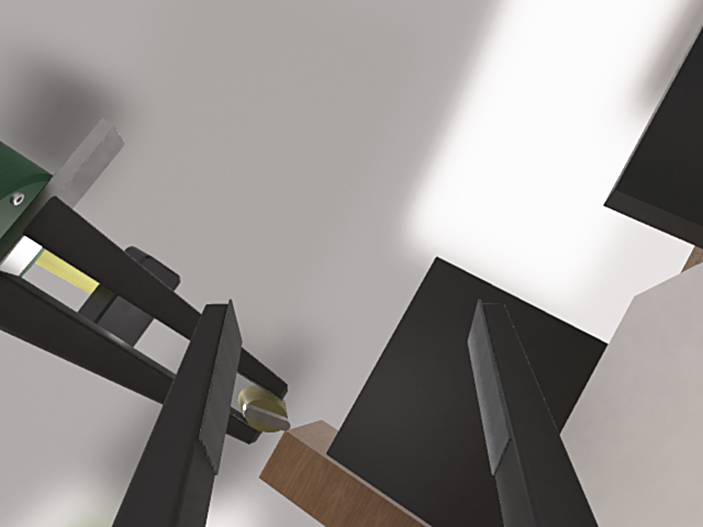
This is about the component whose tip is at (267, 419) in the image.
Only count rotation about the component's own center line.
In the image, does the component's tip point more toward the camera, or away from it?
toward

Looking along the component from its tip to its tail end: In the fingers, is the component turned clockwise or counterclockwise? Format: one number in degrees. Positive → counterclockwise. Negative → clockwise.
12

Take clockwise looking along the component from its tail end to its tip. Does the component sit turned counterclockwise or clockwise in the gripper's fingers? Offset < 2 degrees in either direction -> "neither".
clockwise

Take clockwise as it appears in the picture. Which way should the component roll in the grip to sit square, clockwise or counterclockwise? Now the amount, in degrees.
clockwise, 12 degrees

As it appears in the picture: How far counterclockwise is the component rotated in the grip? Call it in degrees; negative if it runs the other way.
12
